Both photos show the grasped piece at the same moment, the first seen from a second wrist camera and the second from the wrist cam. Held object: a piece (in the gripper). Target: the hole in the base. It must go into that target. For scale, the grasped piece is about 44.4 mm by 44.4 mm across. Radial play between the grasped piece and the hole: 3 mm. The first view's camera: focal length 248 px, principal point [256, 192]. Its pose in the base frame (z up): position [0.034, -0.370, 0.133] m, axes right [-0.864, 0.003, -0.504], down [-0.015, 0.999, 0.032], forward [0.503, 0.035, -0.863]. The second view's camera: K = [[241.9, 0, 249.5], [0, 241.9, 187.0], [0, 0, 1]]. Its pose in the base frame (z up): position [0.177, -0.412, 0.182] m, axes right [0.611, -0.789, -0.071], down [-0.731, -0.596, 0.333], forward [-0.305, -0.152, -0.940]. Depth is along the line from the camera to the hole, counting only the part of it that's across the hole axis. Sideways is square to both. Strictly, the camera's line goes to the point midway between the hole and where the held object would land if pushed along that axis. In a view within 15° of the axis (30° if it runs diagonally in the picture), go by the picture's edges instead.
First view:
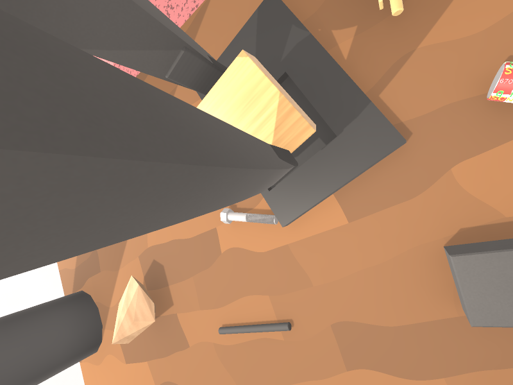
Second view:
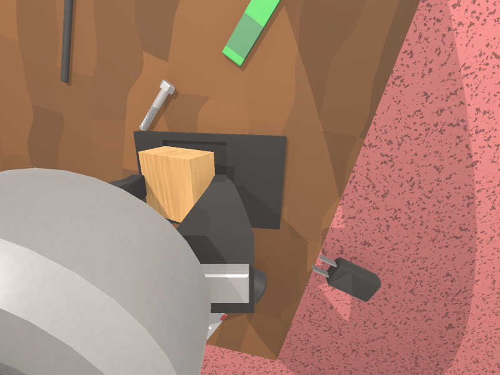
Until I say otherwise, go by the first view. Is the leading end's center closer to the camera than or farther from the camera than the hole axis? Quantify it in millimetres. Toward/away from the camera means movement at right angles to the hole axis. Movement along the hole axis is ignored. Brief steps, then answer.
The first view: leading end at [255, 123], hole at [277, 133]
The second view: leading end at [191, 179], hole at [195, 172]
Let g be the gap along the axis, d the offset away from the first view's camera, and s the offset downward in the first view
s ≈ -0.3 mm
In the first view it looks 12.5 mm out along the axis: 0.47 g + 0.89 d = 12.5
In the second view it looks 5.9 mm out along the axis: 0.39 g - 0.88 d - 0.26 s = 5.9
Solving: g = 21.3 mm, d = 2.8 mm
So: Farther, 2.8 mm

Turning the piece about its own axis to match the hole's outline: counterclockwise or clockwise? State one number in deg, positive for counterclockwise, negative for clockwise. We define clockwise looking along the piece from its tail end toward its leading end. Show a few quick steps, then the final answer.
Across its leading end, its midline runs from [226, 92] to [284, 154]
Matched to the hole, that would run from [226, 91] to [283, 154]
So it's rolled about 2° counterclockwise
So: -2

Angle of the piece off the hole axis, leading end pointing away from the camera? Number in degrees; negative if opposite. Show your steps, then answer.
Leading end at [255, 123]
20 mm back along its center line: [246, 128]
If it were straight, that would be at [233, 114]
The difference has a component of 13.7 px closer to the camera
At about 1.77 px/mm, that's 13.7 / 1.77 = 7.7 mm
Its tail end leans asin(7.7 / 20) = 23° that way, so its leading end points farther from the camera
So: +23

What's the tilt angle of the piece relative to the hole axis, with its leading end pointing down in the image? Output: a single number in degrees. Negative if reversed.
-10
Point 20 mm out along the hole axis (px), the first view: [260, 126]
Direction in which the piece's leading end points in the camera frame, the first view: [0.22, -0.36, 0.91]
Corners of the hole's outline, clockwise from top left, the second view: [162, 140], [226, 142], [226, 202], [168, 199]
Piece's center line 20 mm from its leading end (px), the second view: [170, 187]
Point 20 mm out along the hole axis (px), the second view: [188, 179]
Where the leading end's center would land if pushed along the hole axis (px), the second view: [198, 171]
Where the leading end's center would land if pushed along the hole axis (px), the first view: [273, 131]
